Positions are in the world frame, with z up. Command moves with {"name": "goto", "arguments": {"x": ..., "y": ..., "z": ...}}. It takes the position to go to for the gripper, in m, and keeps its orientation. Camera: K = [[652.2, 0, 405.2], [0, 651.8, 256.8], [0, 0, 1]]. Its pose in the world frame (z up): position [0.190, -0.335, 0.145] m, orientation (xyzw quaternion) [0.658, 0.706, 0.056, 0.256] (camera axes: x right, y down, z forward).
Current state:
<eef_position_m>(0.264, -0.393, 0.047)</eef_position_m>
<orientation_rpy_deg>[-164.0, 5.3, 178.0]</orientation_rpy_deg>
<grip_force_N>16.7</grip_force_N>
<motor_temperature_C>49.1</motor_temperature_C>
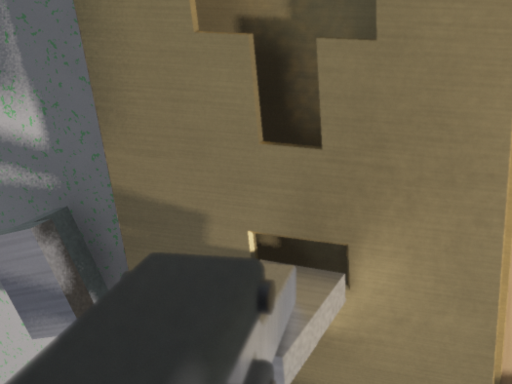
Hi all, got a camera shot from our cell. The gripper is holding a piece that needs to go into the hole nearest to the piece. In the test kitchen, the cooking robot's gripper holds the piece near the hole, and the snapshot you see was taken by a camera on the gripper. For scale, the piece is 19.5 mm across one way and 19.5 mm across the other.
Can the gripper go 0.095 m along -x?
{"name": "goto", "arguments": {"x": 0.169, "y": -0.393, "z": 0.047}}

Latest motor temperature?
49.1 C
